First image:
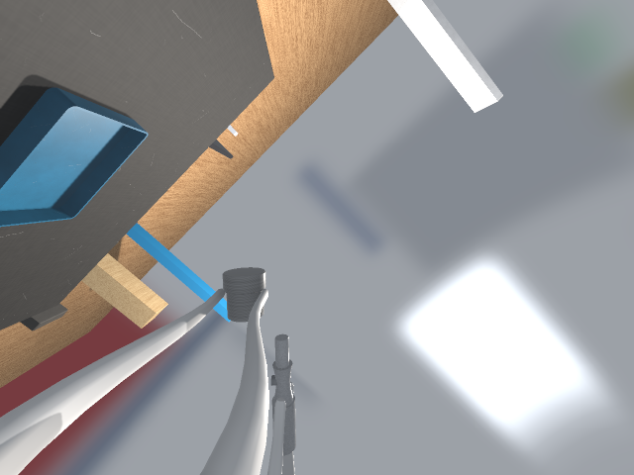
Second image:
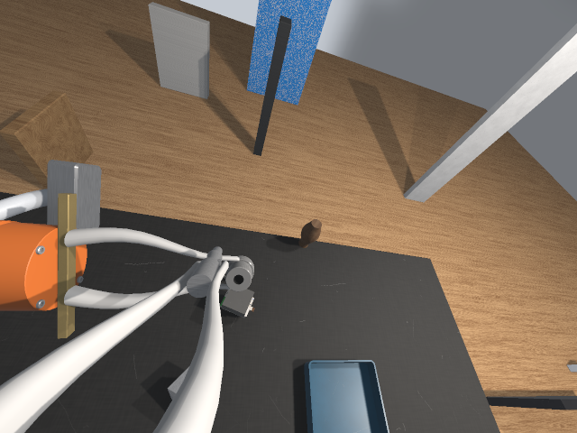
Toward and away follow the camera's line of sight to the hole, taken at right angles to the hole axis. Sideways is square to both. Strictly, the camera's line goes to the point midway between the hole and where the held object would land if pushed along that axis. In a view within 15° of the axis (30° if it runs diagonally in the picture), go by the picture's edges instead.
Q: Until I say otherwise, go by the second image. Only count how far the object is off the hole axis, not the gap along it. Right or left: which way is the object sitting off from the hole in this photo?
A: left

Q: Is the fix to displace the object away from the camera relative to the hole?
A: Yes

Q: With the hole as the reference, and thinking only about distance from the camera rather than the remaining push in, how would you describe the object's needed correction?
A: Further from the camera

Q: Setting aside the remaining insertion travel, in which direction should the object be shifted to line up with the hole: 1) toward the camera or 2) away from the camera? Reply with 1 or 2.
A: 2
